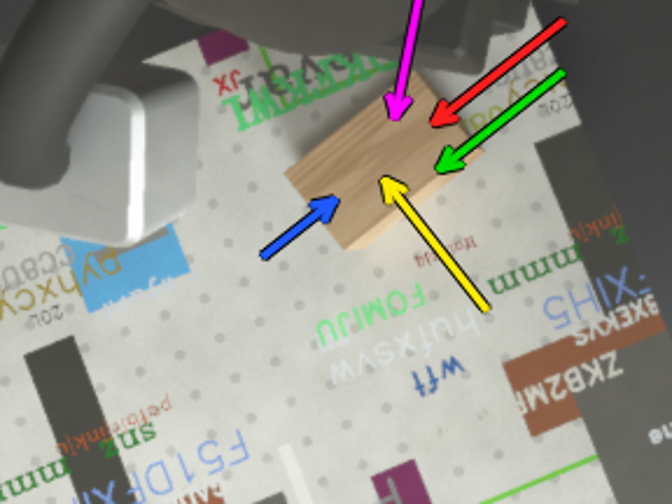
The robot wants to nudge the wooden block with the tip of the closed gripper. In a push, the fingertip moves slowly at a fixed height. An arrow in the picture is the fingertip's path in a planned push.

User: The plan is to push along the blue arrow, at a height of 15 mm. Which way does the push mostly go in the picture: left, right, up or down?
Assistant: right

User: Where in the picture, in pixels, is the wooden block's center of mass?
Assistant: (388, 162)

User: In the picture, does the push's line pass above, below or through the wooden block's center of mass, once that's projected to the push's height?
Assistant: Through it

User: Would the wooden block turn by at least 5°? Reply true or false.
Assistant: false
